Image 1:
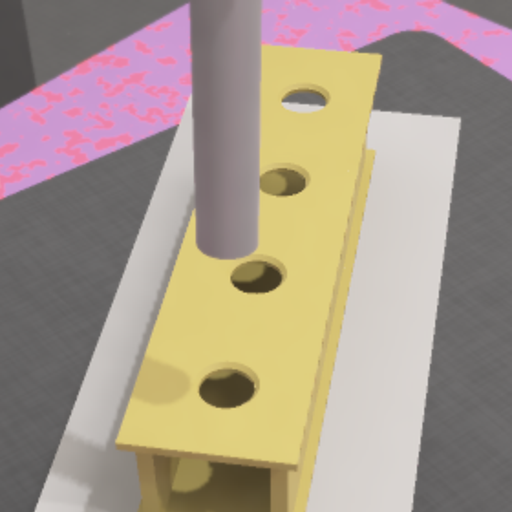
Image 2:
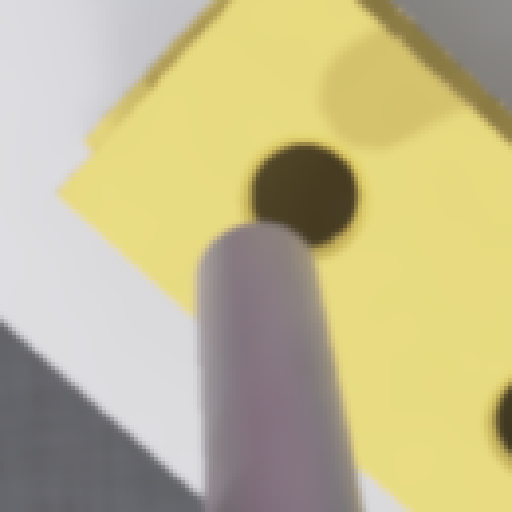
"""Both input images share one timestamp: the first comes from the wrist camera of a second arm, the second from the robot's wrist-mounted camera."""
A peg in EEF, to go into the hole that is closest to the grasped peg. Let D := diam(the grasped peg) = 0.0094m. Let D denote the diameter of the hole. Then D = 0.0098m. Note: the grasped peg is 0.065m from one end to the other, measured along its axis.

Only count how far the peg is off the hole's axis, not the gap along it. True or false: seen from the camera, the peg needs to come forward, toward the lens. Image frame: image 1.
False
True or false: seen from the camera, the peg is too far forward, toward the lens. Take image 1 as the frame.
True
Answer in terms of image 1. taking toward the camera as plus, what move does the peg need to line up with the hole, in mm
-3.0 mm
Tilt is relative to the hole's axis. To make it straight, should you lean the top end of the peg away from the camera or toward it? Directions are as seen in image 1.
toward
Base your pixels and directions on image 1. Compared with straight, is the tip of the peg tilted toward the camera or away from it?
The tip is tilted 5° toward the camera.
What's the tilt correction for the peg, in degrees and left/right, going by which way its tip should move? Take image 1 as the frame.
2° right
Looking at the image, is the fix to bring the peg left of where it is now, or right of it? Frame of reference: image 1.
The fix is to bring it left.
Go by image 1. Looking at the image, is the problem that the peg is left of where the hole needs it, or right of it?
It's right of it.
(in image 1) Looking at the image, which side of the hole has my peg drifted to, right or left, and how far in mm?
Right, 1.2 mm
